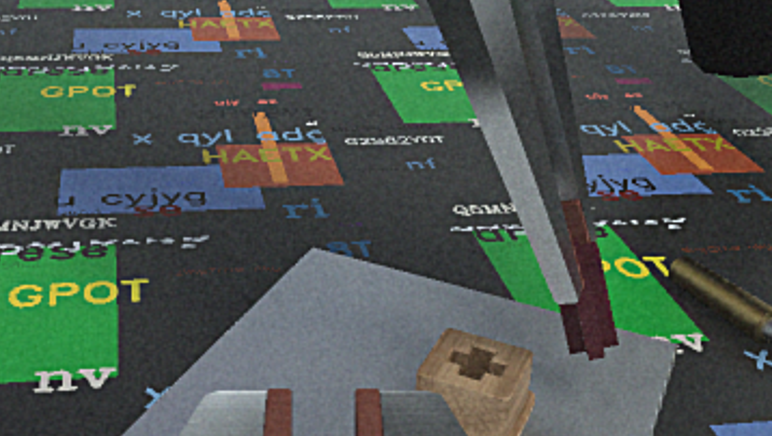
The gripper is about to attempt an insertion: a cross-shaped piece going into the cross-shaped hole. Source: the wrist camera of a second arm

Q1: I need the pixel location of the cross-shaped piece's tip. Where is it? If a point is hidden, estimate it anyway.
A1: (593, 345)

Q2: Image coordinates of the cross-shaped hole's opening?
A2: (476, 361)

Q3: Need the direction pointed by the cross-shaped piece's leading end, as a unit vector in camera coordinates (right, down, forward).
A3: [0.26, 0.90, 0.35]

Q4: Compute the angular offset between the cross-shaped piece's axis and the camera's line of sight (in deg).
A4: 56.6

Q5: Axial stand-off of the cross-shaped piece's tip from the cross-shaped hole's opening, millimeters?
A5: 2.7 mm

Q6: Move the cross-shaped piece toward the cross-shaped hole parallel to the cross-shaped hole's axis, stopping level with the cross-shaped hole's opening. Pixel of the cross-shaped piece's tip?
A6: (591, 354)

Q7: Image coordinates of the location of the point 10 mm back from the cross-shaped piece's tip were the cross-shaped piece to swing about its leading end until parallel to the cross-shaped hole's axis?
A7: (598, 310)

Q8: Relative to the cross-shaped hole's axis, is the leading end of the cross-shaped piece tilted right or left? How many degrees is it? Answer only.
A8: 17.9° right

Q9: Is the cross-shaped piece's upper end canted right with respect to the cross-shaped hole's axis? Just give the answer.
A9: No

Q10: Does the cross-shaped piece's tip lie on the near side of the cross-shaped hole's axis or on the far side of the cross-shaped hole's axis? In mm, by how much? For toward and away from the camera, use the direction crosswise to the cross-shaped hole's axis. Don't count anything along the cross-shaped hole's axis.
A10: 12.1 mm to the far side

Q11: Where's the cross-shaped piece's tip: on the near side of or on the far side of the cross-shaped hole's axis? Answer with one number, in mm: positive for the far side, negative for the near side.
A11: 12.1

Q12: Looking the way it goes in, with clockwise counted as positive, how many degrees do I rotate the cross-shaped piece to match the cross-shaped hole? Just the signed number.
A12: +21.7

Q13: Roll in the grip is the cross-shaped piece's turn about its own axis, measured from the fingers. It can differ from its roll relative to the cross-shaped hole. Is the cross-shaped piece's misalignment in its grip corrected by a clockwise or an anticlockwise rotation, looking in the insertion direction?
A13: Clockwise
